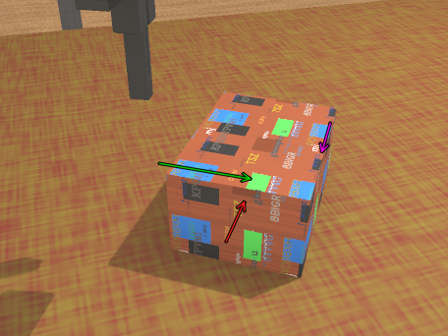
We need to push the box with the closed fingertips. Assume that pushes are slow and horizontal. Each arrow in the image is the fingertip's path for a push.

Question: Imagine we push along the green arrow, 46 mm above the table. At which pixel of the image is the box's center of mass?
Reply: (258, 174)

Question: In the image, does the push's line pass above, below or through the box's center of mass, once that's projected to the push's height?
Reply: Below it

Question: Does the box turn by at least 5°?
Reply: Yes
